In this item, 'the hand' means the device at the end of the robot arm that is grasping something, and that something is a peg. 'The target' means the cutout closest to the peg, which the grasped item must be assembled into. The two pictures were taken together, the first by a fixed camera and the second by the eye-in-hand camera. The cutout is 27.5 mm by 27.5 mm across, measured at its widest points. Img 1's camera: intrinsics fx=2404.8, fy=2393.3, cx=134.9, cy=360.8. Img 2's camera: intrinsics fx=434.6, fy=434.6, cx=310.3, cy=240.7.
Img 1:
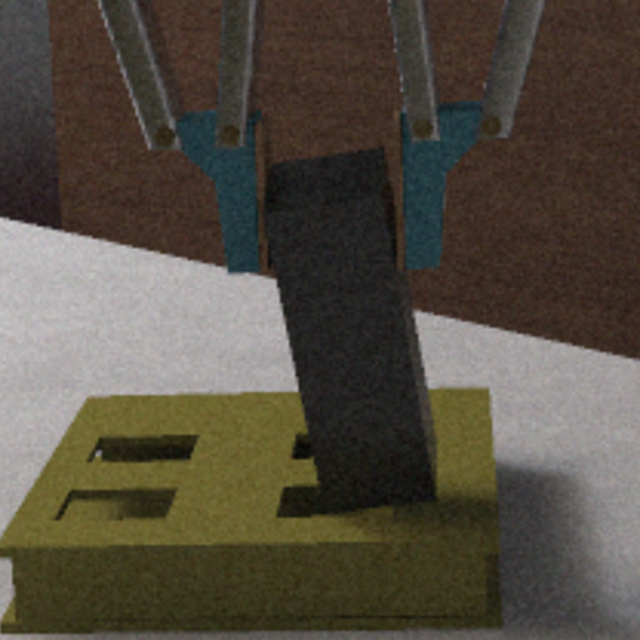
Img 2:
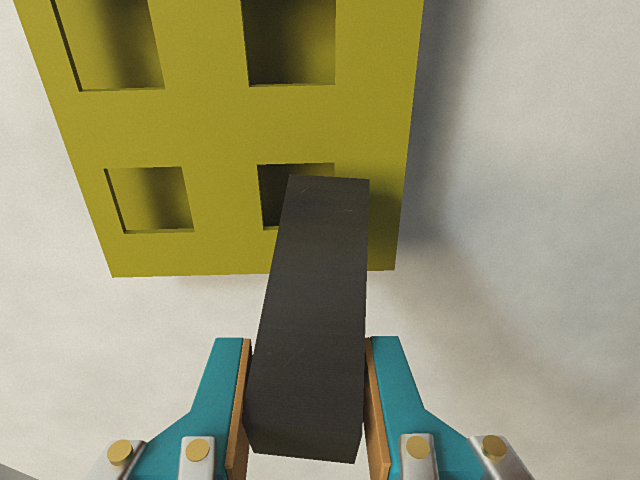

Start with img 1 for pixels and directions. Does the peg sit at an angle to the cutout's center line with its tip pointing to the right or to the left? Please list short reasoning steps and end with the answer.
Tip at (381, 477)
50 mm back along its center line: (347, 298)
If it were straight, that would be at (375, 275)
The difference has a component of 28.9 px to the left
At about 4.27 px/mm, that's 28.9 / 4.27 = 6.8 mm
Its rear end leans asin(6.8 / 50) = 8° that way, so its tip points to the right
Answer: right

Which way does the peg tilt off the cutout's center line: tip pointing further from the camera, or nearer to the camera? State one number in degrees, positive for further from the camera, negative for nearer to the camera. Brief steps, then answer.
If it were straight, the peg would be seen about 75° from end-on
It's seen about 59° from end-on
Its rear end leans 75 - 59 = 16° nearer to the camera, so its tip points further from the camera
Answer: 16

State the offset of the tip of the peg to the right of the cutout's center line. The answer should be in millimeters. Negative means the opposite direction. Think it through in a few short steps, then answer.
Tip at (381, 477), cutout at (336, 500)
Gap along the axis ≈ 5.5 mm
Pushed straight in, it lands at (382, 499)
Its miss has a component of 46.3 px to the right
Scale that way ≈ 4.13 px/mm
Offset = 46.3 / 4.13 = 11.2 mm
Answer: 11.2
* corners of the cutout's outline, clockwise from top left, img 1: (283, 486), (394, 484), (391, 515), (275, 517)
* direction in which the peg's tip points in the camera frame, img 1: [0.21, 0.86, 0.46]
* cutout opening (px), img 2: (297, 198)
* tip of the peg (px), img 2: (328, 204)
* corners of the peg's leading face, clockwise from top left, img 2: (289, 174), (369, 179), (363, 231), (292, 226)
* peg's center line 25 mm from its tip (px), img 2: (322, 260)
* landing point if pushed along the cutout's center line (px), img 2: (327, 197)
